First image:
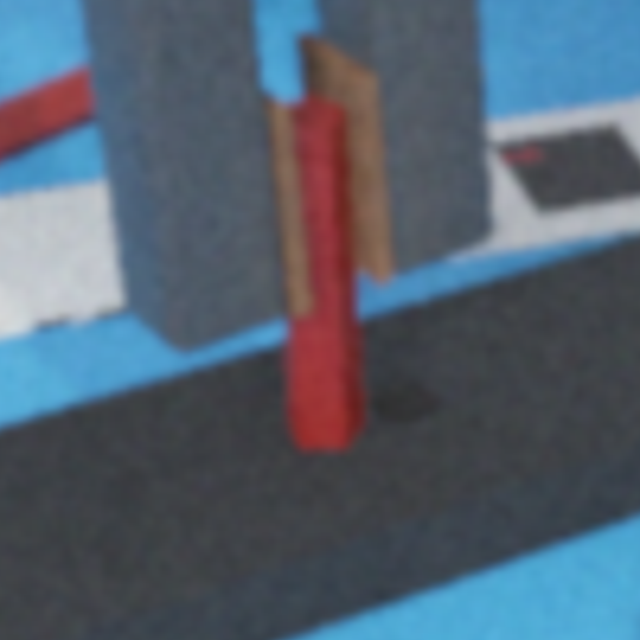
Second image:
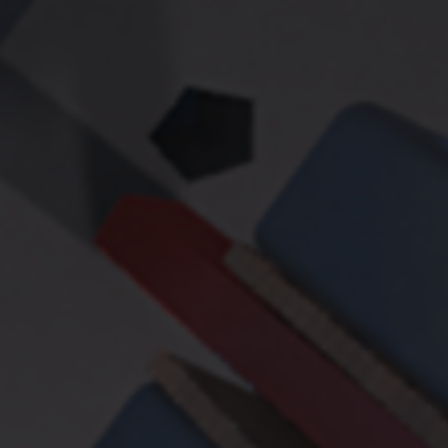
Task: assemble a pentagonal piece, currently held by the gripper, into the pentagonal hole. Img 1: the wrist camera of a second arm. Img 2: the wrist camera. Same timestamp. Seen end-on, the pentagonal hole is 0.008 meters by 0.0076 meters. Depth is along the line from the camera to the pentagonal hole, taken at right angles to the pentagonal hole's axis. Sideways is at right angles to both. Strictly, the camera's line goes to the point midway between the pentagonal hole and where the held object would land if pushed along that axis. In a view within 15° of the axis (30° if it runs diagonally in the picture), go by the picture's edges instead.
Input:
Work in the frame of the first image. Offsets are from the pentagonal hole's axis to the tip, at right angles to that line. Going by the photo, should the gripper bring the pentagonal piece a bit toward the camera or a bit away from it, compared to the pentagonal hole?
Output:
A bit away from the camera, 5 mm.

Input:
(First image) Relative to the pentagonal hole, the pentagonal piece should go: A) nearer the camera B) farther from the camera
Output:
B

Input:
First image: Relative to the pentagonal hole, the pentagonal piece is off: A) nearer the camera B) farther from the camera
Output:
A

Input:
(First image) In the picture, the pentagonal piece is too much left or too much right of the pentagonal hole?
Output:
Too much left
